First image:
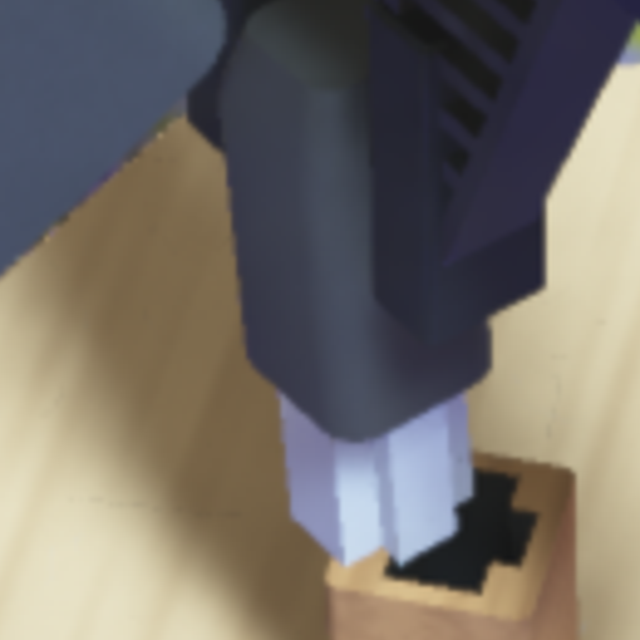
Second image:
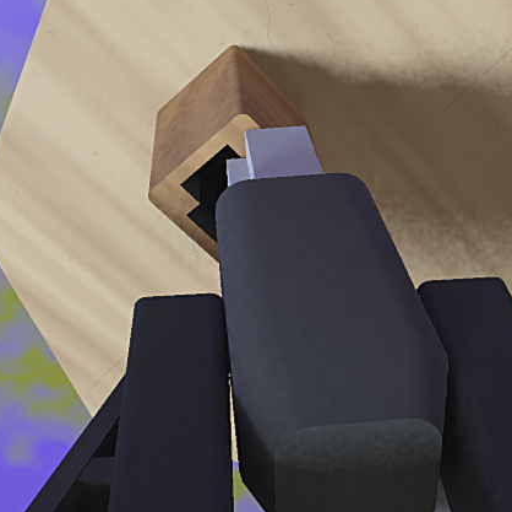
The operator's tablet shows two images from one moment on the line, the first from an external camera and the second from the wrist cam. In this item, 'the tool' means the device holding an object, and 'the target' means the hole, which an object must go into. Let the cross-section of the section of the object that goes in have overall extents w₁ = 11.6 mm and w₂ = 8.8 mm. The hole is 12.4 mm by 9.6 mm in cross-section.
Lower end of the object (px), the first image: [382, 507]
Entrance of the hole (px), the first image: [451, 526]
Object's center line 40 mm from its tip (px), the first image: [345, 102]
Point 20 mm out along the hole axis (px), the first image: [445, 330]
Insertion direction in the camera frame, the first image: [0.11, 0.77, 0.63]
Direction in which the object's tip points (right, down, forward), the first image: [0.14, 0.77, 0.62]
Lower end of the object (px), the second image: [276, 175]
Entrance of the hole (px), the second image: [240, 200]
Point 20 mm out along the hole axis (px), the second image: [249, 300]
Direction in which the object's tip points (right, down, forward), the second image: [-0.08, -0.50, 0.86]
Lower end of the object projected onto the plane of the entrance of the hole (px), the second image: [276, 173]
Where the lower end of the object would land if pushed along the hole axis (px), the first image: [383, 511]

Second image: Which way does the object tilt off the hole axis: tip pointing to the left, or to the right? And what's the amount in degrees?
Left, 2°

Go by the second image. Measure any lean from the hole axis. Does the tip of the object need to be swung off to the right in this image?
Yes.

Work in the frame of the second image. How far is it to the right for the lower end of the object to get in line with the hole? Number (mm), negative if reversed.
-4.4

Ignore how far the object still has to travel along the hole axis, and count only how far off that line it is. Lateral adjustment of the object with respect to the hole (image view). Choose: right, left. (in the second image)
Left

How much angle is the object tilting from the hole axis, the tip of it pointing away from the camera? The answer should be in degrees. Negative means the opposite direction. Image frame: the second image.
1

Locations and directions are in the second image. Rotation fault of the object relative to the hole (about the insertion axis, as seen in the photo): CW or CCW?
CW

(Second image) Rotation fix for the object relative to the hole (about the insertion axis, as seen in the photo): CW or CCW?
CCW

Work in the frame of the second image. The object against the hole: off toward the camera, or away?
toward the camera

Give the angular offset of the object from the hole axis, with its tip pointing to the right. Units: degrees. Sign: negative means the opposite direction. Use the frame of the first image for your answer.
2

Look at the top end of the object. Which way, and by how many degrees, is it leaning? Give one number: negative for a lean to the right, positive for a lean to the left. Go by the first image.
+2°
